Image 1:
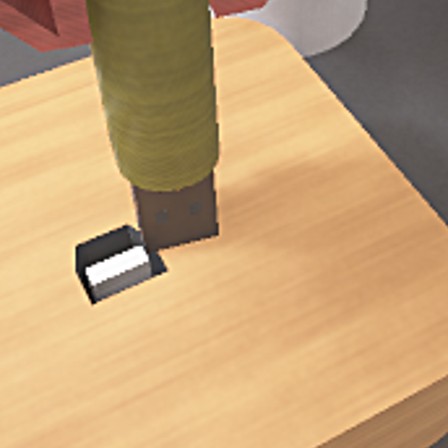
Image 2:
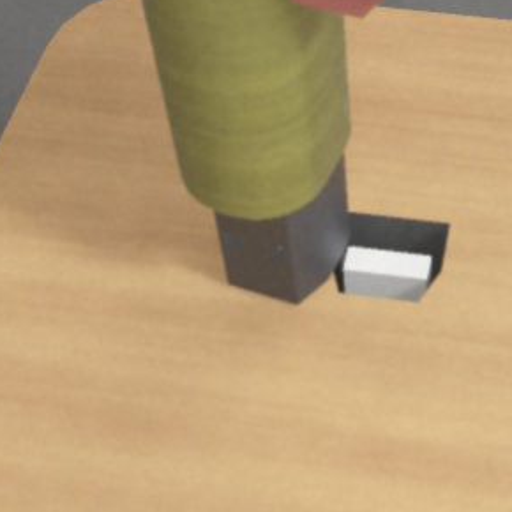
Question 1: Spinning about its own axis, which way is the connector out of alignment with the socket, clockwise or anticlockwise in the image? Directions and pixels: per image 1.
It's out clockwise.

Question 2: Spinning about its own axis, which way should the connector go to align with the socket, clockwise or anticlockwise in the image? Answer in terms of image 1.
It should go anticlockwise.

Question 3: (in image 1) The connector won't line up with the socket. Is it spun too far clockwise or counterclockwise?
It's spun 11° too far clockwise.

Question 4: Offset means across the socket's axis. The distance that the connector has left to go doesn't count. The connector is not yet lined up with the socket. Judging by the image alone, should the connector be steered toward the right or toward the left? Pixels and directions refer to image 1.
Toward the left

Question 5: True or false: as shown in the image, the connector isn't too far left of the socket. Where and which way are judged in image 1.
True

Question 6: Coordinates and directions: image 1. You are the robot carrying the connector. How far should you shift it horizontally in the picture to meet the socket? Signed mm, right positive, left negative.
-6.9 mm

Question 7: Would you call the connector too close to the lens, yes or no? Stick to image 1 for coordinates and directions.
No

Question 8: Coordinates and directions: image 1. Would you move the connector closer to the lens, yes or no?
Yes
